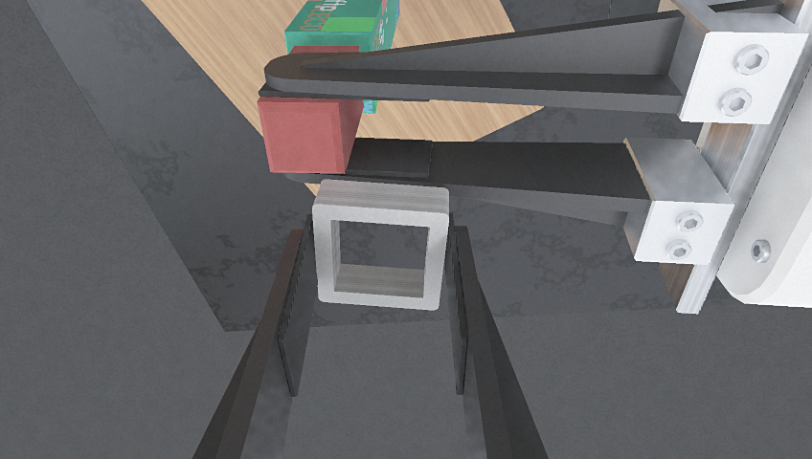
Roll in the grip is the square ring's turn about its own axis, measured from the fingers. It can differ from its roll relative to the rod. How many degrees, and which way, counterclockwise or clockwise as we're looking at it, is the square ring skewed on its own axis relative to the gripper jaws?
3 degrees clockwise
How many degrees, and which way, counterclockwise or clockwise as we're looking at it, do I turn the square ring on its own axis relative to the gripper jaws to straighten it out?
3 degrees counterclockwise
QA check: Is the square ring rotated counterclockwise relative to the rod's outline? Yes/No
No
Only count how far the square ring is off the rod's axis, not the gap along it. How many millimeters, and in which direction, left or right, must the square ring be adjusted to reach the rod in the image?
23.6 mm, left
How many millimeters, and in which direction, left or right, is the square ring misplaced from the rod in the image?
23.6 mm, right
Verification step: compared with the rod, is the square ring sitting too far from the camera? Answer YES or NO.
YES
